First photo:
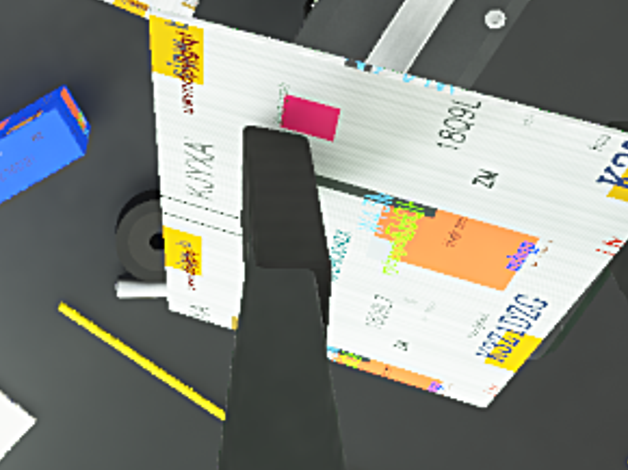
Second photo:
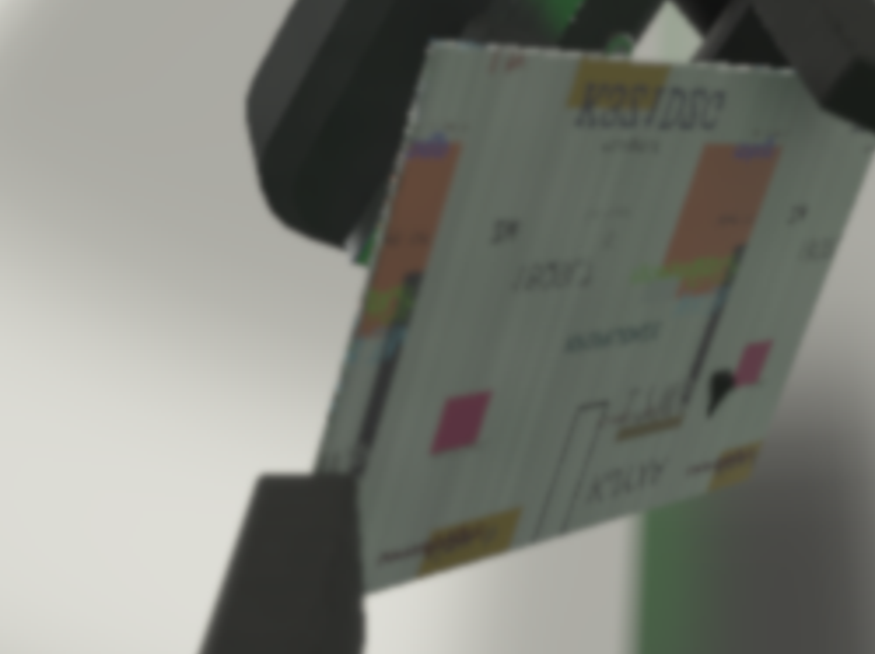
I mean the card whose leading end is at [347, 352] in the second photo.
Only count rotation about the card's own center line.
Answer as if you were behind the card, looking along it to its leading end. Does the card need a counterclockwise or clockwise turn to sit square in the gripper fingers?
counterclockwise

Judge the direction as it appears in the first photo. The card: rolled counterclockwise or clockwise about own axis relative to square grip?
clockwise
